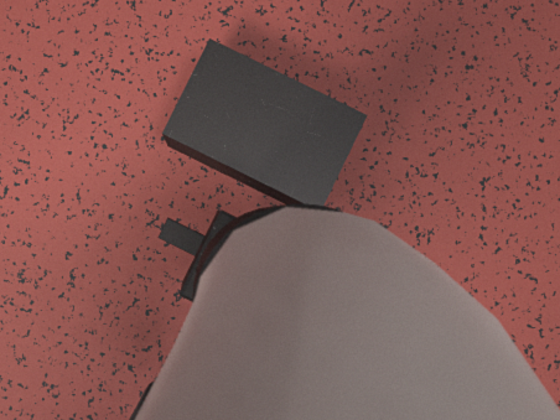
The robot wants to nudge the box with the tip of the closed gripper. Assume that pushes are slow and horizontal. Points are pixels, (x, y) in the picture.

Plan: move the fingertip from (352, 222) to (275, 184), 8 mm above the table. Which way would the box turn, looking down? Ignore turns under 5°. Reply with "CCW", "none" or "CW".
CW
